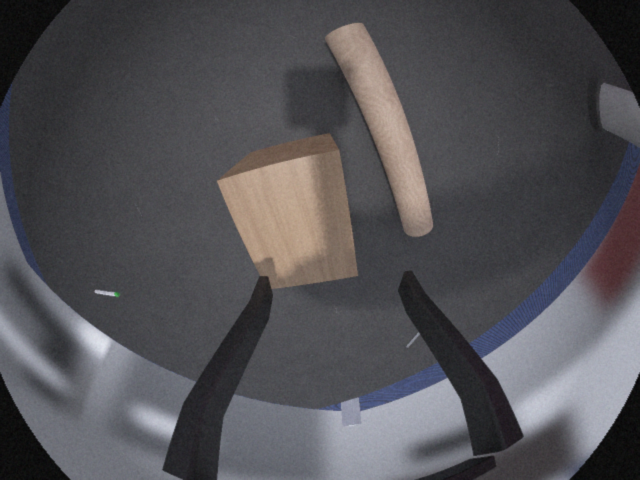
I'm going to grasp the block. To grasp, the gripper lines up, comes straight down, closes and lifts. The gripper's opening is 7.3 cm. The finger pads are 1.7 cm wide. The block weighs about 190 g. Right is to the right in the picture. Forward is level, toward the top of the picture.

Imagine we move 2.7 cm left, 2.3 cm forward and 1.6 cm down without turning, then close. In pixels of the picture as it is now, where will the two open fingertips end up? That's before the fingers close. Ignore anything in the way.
(224, 236) and (355, 232)

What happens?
The fingers miss it, and close on air.

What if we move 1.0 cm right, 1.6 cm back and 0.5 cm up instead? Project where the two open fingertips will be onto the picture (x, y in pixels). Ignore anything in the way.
(290, 311) and (410, 304)

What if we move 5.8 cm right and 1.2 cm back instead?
(372, 298) and (468, 287)

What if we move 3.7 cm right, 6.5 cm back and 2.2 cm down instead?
(331, 318) and (413, 311)

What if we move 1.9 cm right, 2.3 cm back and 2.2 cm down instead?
(307, 286) and (408, 280)

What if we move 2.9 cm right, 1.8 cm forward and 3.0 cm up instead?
(326, 312) and (478, 294)

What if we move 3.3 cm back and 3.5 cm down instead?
(283, 282) and (377, 279)

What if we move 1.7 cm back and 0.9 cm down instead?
(277, 293) and (390, 289)
